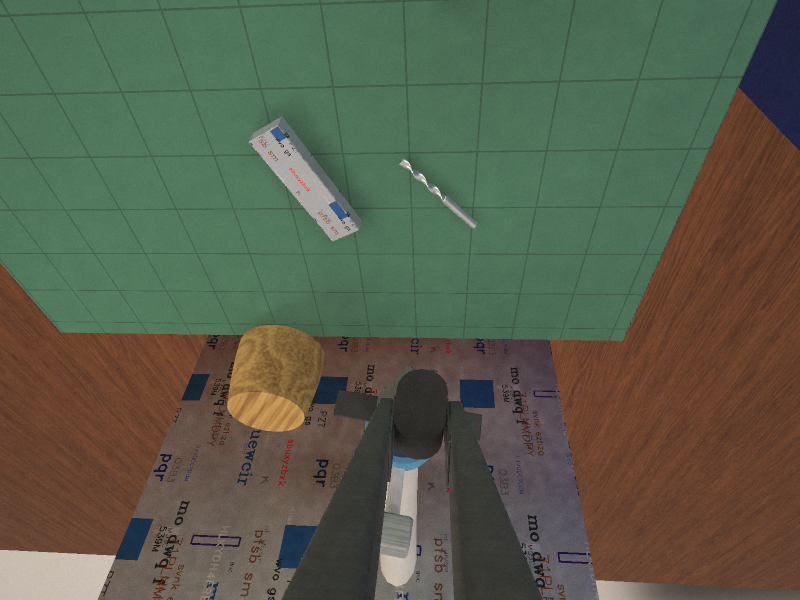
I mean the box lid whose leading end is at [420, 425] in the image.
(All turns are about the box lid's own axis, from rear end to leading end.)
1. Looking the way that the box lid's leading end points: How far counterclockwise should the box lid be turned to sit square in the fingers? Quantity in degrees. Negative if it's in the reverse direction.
+4
